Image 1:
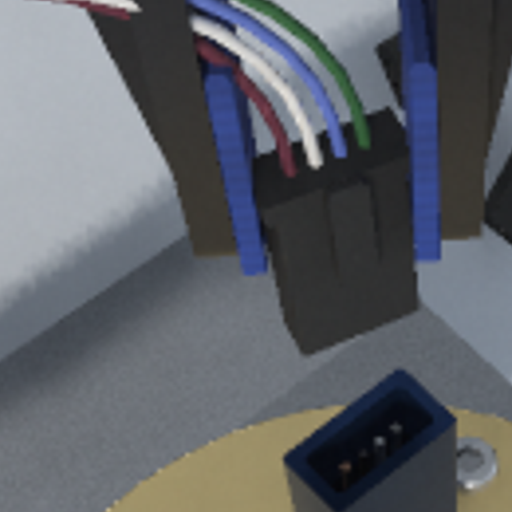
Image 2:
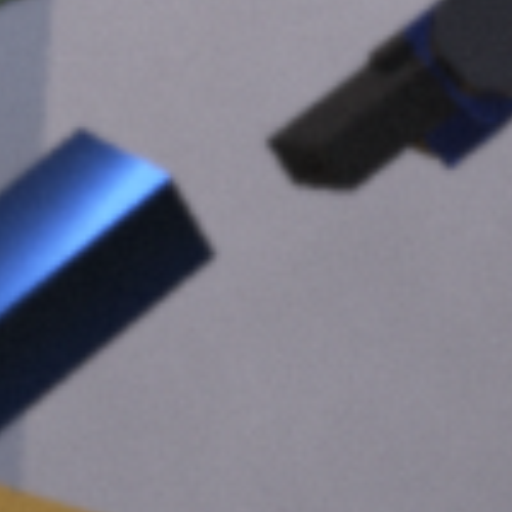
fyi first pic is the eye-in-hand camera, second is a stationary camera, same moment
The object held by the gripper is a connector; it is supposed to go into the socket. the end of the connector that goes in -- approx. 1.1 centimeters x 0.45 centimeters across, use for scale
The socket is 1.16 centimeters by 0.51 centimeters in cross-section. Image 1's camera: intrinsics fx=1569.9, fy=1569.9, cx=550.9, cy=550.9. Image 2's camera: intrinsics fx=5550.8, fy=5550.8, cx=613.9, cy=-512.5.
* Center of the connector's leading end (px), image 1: (352, 316)
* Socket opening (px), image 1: (370, 439)
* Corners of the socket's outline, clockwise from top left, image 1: (302, 458), (399, 384), (437, 419), (339, 496)
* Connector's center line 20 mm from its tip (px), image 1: (328, 157)
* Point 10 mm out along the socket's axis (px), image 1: (363, 379)
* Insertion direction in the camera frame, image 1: [-0.05, 0.44, 0.90]
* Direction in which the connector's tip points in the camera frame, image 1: [-0.02, 0.46, 0.89]
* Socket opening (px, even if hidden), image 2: (147, 191)
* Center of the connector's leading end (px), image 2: (306, 167)
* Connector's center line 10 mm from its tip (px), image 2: (407, 90)
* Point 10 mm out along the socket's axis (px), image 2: (249, 109)
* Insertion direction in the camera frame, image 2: [-0.73, 0.57, -0.38]
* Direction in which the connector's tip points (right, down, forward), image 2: [-0.74, 0.54, -0.40]
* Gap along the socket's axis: 11 mm
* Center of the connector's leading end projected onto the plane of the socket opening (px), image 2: (198, 255)
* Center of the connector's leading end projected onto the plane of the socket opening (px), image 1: (359, 382)
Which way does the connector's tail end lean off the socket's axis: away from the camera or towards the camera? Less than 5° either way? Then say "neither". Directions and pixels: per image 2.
neither
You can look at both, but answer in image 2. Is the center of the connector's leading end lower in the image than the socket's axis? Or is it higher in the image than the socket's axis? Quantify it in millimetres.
Lower, 6 mm
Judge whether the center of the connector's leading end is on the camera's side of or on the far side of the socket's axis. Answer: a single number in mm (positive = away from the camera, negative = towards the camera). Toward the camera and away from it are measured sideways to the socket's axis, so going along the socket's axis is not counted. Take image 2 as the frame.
0
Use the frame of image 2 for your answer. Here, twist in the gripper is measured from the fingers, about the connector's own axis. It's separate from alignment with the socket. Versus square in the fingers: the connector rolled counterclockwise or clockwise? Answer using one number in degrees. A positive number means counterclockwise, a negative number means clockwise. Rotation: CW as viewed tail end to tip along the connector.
21
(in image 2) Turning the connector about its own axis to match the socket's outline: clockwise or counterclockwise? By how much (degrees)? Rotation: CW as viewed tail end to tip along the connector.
Counterclockwise, 16°
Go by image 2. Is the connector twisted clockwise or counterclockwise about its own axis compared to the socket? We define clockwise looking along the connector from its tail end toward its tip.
Clockwise
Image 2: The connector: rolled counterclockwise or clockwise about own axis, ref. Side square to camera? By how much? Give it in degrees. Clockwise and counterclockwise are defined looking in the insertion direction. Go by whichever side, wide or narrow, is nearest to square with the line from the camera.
Counterclockwise, 16°
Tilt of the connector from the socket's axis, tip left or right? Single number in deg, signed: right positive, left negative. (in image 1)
1
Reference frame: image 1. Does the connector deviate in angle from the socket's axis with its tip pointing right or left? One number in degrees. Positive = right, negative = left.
1
